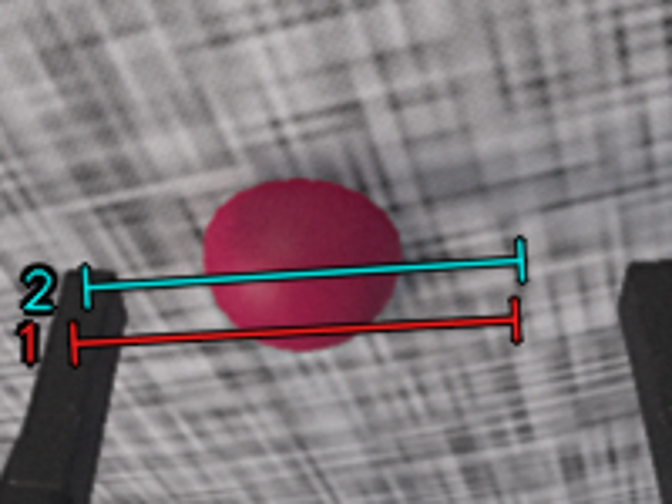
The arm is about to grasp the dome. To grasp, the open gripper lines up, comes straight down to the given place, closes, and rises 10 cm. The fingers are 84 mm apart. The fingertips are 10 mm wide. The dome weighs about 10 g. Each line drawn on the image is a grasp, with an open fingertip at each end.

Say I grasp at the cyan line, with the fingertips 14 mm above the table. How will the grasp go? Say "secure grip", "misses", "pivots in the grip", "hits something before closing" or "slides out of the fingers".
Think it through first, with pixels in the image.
Open fingertips: (86, 287) and (521, 260)
Way in: clear.
The fingers overlap it by 7 mm from their tips.
They meet a corner or a slope.
That's too steep for friction to hold.
Answer: slides out of the fingers
